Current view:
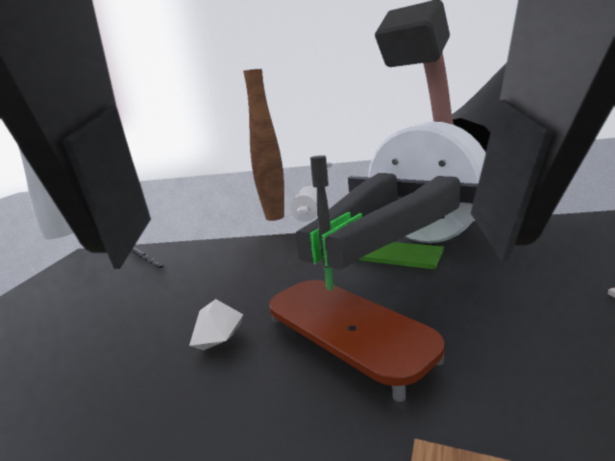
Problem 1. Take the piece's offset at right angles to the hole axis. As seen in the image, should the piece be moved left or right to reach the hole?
Right

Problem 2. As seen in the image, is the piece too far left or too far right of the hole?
Too far left

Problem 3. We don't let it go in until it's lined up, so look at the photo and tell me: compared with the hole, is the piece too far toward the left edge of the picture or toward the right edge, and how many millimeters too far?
Toward the left edge, 8.8 mm

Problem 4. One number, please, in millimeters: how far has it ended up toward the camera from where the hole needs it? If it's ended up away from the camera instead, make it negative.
-23.9 mm

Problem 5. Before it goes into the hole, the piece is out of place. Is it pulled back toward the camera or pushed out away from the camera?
Pushed out

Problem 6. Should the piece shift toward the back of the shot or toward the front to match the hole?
Toward the front
